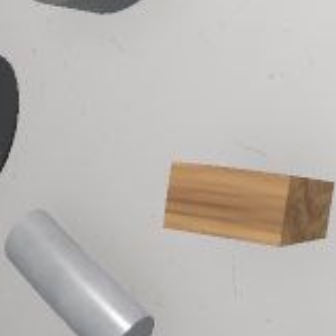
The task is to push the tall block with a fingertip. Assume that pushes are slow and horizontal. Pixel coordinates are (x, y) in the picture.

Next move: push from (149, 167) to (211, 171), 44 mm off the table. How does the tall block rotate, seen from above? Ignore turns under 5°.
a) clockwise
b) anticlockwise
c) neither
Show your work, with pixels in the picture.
In the picture, it goes mostly right.
The center of mass is at (253, 202). Projected to the push's height, it's at (242, 202).
The push's line passes above the center of mass.
Pushing right, above the center of mass, turns it clockwise.
Answer: a
